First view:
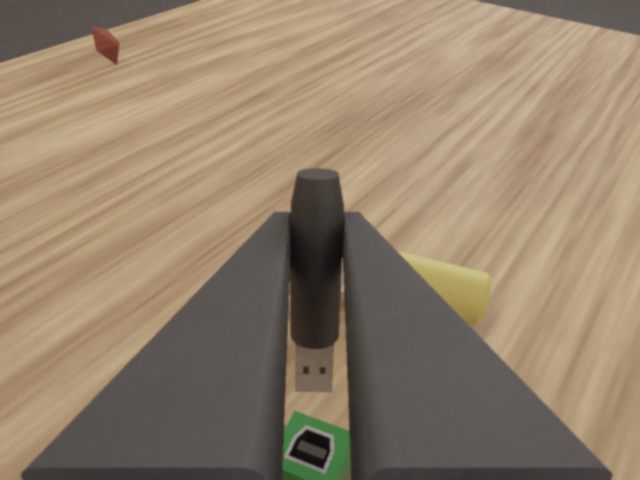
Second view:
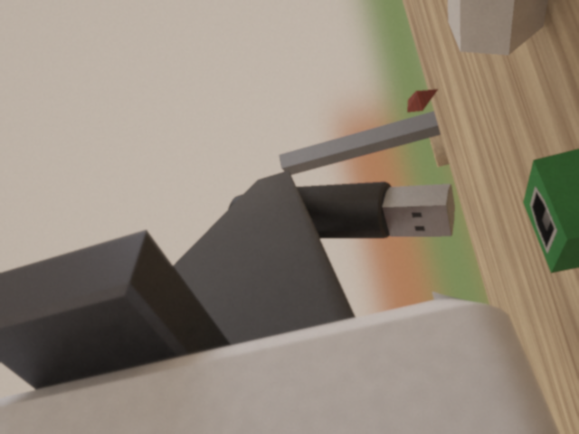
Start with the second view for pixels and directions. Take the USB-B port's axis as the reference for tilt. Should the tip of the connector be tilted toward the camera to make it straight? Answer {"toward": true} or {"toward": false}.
{"toward": false}
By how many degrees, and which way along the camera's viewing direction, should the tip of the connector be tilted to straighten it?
14° away from the camera
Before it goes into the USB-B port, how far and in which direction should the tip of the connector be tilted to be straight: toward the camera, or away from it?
14° away from the camera
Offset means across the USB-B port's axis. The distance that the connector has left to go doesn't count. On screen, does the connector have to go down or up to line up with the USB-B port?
Down
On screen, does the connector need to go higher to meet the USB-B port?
No
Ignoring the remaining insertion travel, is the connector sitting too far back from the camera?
Yes.
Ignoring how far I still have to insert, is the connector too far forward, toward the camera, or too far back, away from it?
It's too far back.
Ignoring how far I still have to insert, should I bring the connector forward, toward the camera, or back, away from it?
I should bring it forward.
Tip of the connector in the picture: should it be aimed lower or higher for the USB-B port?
higher
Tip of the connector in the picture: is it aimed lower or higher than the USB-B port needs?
lower
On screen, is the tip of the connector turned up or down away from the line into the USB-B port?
down
